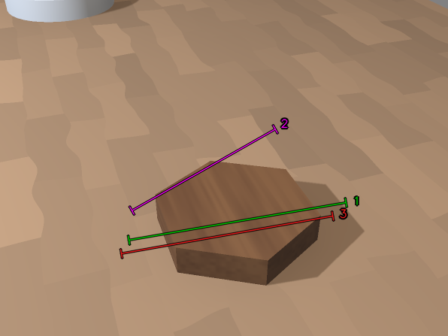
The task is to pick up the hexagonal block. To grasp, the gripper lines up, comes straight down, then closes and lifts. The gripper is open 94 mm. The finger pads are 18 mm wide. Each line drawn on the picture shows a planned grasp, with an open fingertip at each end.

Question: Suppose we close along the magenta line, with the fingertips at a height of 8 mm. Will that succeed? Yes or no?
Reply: No
